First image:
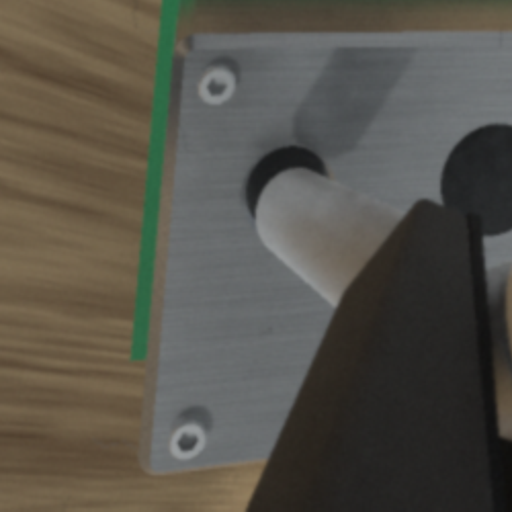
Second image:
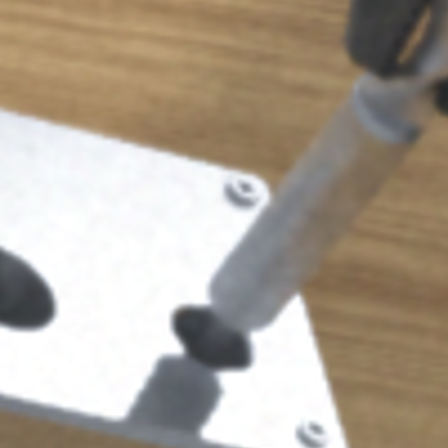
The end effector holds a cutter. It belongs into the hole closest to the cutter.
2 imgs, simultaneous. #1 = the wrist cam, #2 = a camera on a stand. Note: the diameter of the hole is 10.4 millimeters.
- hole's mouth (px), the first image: (288, 190)
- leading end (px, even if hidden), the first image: (292, 210)
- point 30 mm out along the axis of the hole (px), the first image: (318, 345)
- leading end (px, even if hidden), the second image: (240, 302)
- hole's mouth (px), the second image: (213, 337)
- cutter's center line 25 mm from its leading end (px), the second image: (326, 191)
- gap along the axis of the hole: 0.0064 m
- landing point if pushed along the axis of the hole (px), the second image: (215, 342)
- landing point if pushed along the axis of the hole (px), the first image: (287, 185)
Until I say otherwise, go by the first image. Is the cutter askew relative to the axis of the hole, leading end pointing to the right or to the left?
left
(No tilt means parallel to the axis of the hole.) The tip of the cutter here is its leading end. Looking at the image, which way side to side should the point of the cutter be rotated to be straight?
Right
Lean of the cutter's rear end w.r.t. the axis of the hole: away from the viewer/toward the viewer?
toward
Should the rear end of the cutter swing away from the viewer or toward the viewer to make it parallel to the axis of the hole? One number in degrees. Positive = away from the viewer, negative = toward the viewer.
15
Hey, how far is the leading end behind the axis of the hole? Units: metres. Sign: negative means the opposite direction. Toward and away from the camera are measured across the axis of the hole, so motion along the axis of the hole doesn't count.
-0.0007
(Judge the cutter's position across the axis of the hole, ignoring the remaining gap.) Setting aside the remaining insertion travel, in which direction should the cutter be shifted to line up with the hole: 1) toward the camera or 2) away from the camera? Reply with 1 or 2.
2
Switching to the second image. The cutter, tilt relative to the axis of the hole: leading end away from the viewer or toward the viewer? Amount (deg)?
away, 18°
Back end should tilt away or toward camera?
away
